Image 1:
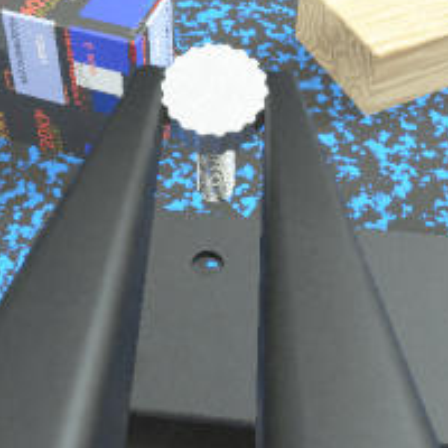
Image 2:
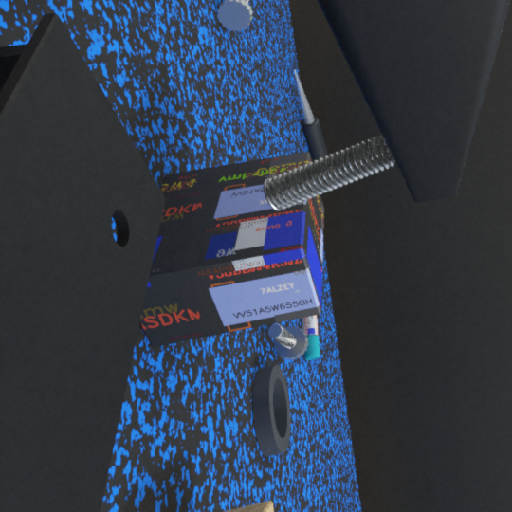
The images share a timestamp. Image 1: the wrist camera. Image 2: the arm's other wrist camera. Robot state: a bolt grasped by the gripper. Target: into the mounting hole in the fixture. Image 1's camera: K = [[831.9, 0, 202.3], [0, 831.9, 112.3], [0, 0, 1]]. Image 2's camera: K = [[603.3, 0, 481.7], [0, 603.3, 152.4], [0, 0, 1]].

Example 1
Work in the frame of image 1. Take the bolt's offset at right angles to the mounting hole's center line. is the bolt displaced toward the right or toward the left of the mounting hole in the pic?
toward the right

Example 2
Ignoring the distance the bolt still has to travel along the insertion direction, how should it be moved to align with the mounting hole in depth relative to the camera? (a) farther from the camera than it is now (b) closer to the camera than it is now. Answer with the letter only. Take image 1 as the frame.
a

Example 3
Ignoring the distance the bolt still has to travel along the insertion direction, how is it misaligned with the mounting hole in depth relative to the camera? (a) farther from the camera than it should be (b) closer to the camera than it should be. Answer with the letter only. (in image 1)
b

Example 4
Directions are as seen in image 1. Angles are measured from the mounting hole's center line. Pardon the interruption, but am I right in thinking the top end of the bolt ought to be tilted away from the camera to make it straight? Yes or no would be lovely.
Yes

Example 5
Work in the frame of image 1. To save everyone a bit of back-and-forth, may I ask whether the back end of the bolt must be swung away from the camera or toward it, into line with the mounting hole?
Away

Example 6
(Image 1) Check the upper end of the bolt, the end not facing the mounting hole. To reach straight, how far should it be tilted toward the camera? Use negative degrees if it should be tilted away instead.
-17°
